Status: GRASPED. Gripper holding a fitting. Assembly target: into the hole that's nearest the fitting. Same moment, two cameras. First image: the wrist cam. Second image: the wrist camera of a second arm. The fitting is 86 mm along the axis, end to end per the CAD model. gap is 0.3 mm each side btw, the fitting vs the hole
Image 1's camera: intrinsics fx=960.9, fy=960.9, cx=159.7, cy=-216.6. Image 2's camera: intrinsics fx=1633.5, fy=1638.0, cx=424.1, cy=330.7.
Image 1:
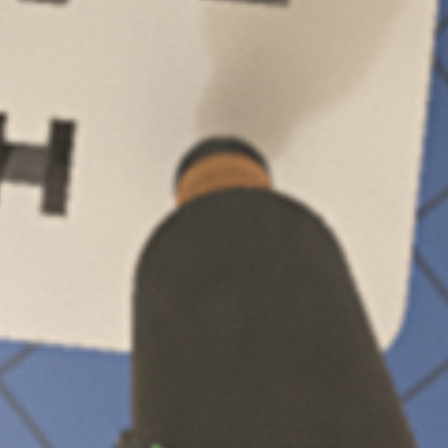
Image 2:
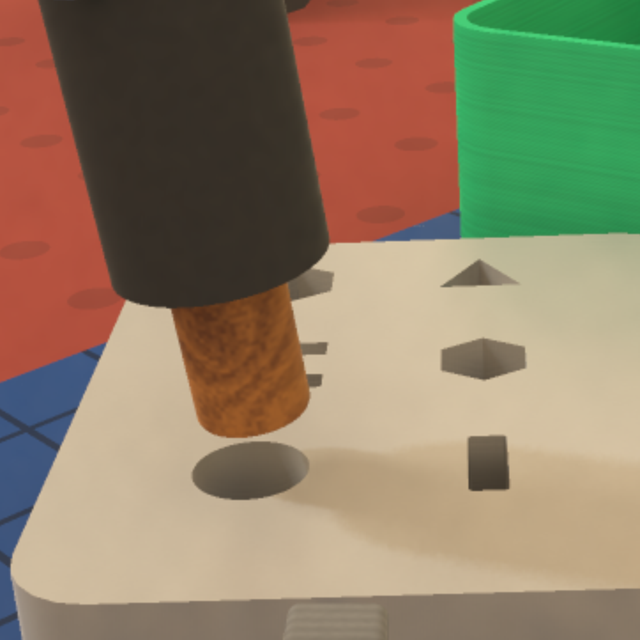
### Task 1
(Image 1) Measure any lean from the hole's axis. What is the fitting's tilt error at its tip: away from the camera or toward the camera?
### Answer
The tip is off by 6° toward the camera.
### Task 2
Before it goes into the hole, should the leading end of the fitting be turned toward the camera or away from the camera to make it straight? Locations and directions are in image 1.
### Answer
away
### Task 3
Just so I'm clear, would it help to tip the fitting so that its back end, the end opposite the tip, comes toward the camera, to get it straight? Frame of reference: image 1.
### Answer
Yes
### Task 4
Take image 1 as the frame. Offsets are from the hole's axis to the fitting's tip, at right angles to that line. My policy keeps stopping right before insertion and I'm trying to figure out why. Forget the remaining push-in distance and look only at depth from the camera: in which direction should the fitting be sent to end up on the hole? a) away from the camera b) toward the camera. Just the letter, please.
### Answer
a
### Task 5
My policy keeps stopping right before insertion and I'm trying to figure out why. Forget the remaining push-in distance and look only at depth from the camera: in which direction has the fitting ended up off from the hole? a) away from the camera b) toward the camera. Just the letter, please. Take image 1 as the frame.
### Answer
b
